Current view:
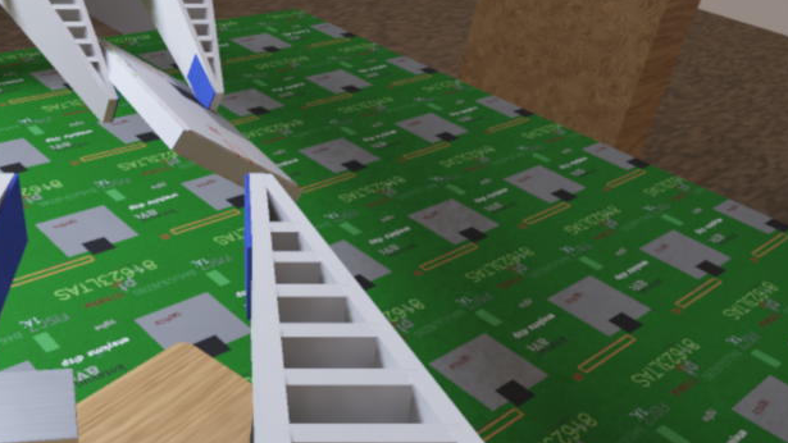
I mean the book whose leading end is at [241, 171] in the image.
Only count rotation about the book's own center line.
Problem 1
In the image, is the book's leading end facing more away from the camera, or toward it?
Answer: Toward
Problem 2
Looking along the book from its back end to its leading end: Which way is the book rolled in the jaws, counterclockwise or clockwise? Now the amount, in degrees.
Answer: 28.4 deg counterclockwise
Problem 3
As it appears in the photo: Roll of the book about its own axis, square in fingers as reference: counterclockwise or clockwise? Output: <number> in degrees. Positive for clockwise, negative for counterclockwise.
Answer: 28.4
